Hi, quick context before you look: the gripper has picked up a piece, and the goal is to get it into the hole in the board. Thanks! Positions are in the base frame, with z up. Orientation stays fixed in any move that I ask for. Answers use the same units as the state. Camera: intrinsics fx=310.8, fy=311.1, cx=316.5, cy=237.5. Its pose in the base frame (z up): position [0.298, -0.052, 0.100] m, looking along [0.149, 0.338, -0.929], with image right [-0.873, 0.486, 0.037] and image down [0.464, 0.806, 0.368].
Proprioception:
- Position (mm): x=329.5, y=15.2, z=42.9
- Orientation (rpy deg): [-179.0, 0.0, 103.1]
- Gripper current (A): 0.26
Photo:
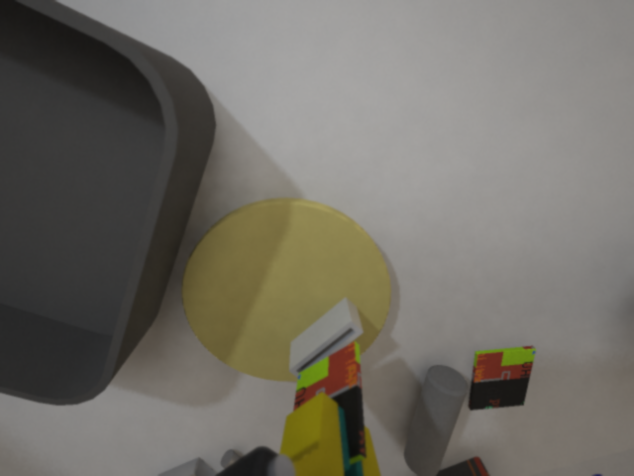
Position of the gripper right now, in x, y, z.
x=329.5, y=15.2, z=42.9
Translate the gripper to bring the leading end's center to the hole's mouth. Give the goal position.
x=329.5, y=13.9, z=40.9
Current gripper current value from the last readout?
0.26 A
